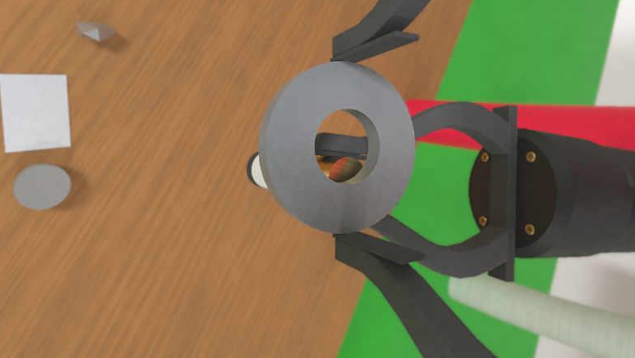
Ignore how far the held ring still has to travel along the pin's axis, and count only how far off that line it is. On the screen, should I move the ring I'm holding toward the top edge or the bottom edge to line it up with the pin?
bottom
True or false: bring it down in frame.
True
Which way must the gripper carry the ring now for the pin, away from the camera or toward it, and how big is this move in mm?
Away from the camera, 7.0 mm.
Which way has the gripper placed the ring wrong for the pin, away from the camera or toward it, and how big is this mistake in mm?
Toward the camera, 7.0 mm.
